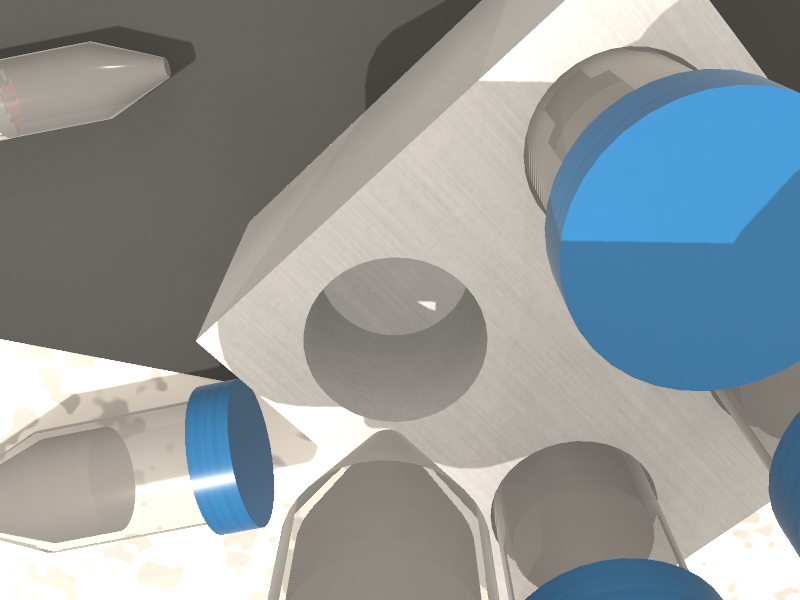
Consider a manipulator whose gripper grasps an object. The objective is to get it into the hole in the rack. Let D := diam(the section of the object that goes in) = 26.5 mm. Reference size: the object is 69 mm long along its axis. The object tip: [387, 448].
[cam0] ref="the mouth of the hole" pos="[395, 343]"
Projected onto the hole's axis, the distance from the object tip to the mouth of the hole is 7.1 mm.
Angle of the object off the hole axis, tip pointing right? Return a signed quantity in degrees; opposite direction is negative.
1
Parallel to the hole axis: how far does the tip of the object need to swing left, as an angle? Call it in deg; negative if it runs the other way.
1
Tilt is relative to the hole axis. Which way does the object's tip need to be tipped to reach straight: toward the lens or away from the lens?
Toward the lens, by 2°.
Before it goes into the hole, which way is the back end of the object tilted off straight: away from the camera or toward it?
The back end is tilted 2° toward the camera.
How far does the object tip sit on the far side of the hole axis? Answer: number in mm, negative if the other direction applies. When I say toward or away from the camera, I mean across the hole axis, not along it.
14.2
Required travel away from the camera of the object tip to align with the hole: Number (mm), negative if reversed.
-14.2
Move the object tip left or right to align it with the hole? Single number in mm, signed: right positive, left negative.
1.3
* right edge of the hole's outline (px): [487, 342]
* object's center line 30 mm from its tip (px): [384, 584]
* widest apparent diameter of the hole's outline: 183 px
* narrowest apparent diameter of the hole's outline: 163 px
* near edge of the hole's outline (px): [395, 257]
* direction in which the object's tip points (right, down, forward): [-0.01, -0.38, 0.93]
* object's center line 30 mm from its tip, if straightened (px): [387, 590]
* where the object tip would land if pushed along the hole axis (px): [387, 423]
